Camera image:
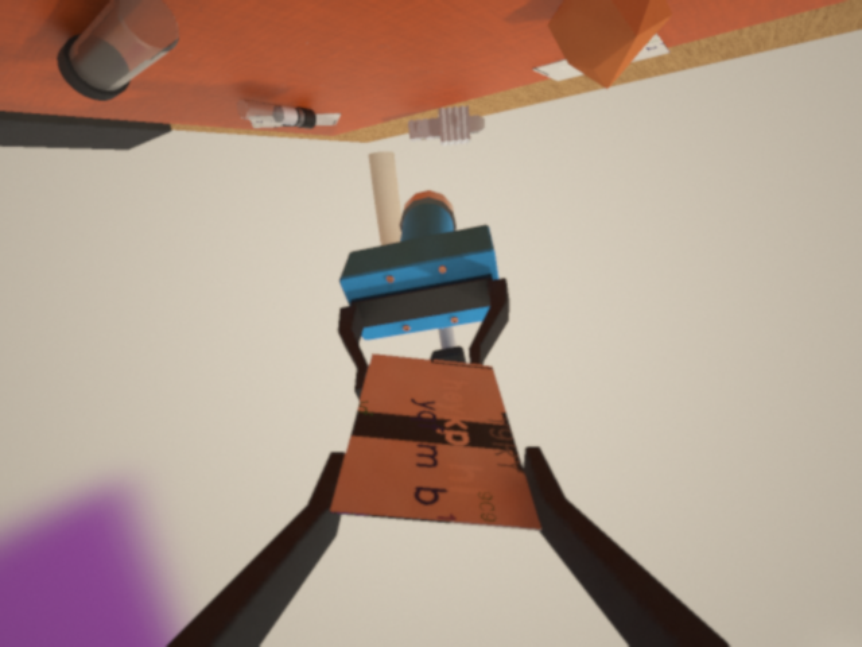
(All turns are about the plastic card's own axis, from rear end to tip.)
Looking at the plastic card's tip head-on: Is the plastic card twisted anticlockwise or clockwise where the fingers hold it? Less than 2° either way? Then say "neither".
anticlockwise
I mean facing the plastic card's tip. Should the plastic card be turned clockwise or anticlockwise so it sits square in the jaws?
clockwise
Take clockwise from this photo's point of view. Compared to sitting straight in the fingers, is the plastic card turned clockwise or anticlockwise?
clockwise
